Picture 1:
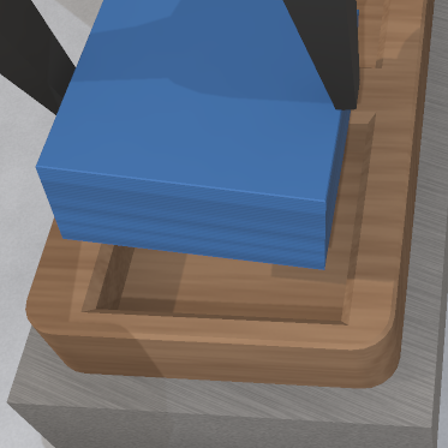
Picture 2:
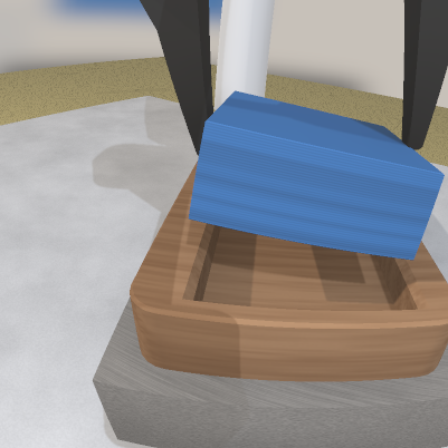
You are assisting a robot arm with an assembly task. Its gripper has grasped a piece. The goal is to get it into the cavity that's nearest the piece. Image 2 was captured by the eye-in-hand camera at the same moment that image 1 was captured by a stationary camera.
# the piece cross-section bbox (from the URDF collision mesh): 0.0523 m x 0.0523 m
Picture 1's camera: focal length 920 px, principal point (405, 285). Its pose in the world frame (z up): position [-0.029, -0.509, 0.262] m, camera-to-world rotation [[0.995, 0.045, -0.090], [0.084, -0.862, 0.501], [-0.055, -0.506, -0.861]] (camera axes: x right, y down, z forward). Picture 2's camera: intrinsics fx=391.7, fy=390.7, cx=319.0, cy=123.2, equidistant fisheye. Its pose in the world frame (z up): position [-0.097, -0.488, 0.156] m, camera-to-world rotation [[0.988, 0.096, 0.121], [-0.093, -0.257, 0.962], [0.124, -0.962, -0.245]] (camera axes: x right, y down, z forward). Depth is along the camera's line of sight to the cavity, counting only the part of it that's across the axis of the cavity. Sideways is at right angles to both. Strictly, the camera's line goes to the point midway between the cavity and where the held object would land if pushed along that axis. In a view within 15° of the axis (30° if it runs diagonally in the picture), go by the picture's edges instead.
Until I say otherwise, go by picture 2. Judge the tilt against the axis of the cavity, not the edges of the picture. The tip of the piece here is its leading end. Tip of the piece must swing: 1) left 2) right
2

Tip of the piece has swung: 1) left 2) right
1

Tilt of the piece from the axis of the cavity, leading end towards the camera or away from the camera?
Towards

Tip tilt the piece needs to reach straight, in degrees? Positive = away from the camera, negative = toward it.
+4.4°

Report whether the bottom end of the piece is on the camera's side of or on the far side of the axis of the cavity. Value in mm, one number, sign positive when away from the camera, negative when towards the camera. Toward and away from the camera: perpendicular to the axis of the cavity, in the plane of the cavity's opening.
+5

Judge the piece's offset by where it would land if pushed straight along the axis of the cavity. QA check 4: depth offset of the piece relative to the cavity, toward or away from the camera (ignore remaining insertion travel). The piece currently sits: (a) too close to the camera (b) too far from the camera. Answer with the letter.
b

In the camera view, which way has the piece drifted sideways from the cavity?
To the left

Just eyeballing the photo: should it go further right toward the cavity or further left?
It should go further right.

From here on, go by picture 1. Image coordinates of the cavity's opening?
(236, 206)

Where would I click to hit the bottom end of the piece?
(220, 156)

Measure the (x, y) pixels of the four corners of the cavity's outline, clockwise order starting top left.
(148, 112), (367, 118), (340, 316), (92, 304)

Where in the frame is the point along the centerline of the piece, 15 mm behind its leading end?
(213, 107)

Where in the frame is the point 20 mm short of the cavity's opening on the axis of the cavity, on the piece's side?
(216, 149)

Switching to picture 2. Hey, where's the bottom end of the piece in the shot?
(299, 199)

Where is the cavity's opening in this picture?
(303, 243)

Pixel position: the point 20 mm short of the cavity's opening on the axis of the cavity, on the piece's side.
(311, 178)

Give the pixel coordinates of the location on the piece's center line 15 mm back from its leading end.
(312, 149)

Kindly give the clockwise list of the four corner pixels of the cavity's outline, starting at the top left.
(222, 195), (373, 206), (420, 303), (192, 294)

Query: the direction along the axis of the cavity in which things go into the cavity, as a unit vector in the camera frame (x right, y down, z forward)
[-0.12, 0.96, 0.25]

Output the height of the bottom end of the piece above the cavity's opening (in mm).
11

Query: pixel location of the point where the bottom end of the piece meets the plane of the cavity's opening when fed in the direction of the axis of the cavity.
(295, 233)

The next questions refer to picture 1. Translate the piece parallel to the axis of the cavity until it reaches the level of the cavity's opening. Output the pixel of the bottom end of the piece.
(231, 188)
